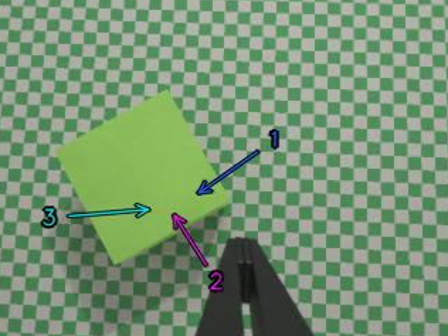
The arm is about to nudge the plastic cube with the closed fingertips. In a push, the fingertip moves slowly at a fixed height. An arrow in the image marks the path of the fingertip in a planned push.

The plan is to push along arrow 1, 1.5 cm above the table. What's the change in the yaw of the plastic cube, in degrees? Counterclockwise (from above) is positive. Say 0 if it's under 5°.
-37
